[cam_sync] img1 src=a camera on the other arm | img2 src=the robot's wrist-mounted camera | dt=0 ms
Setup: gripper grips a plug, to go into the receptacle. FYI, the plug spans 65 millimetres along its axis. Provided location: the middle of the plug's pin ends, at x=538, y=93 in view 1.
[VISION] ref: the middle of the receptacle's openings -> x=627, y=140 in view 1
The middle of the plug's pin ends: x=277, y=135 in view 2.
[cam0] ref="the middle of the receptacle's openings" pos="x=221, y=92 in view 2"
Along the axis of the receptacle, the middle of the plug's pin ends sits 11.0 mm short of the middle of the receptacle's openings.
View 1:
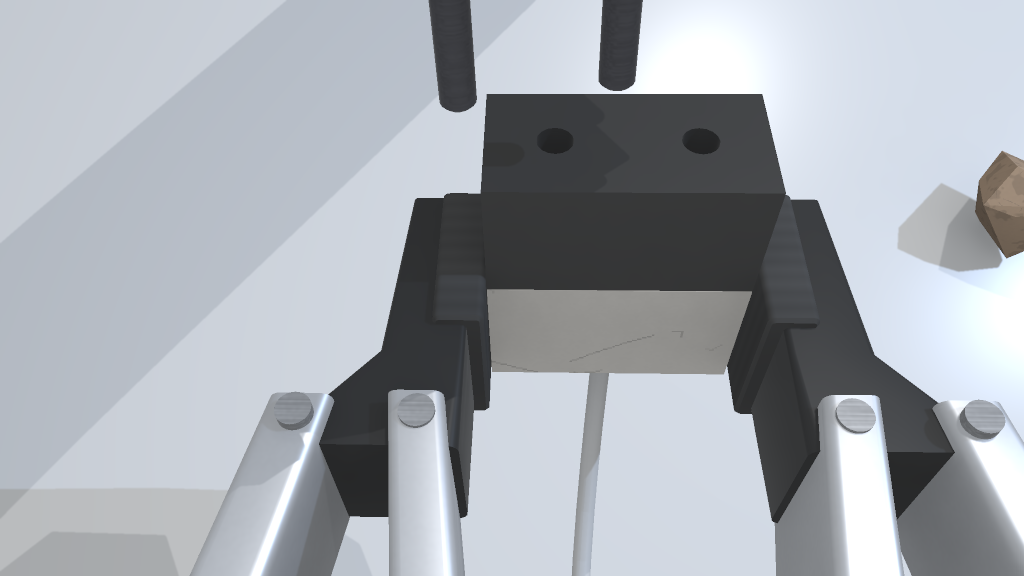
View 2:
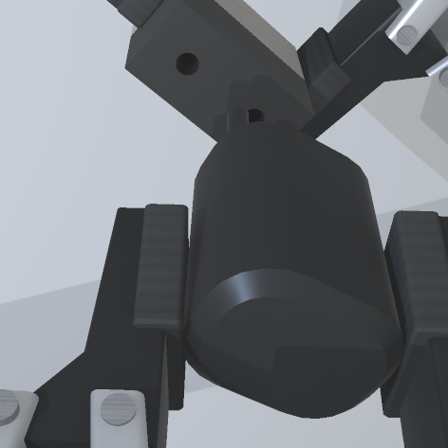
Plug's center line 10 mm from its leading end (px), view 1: x=537, y=16
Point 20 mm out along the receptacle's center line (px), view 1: x=644, y=7
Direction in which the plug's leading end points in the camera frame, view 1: [0.03, 0.67, 0.74]
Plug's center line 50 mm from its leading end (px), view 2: x=288, y=294
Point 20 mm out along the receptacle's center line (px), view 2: x=223, y=133
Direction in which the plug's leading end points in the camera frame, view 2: [0.04, -0.64, 0.77]
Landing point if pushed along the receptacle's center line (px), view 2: x=273, y=113
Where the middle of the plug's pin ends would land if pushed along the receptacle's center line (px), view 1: x=537, y=161
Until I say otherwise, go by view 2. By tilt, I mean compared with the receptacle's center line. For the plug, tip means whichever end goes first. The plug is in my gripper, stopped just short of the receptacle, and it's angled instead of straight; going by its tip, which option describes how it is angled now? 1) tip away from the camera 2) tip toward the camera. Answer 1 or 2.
2
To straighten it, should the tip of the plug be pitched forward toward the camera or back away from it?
The tip should be pitched back away from the camera.
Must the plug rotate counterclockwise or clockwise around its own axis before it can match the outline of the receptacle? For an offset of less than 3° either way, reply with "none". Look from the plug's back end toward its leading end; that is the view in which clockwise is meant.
Clockwise
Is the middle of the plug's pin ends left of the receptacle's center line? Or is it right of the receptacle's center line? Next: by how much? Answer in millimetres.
Right, 10.5 mm
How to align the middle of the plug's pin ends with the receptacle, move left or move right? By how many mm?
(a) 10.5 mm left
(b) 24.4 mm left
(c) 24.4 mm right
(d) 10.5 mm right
a
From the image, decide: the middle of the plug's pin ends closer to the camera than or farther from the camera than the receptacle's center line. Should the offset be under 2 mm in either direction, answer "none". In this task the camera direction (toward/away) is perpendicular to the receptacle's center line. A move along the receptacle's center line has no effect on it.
Farther
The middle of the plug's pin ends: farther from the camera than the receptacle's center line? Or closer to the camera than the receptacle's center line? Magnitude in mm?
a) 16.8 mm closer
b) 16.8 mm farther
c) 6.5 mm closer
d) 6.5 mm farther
d
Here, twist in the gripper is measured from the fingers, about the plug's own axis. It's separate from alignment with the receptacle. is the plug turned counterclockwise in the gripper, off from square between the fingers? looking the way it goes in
no
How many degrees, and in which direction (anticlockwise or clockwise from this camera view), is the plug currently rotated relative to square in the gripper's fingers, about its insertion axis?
29°, clockwise
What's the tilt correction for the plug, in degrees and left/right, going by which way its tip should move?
3° left
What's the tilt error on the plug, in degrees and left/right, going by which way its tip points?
3° right
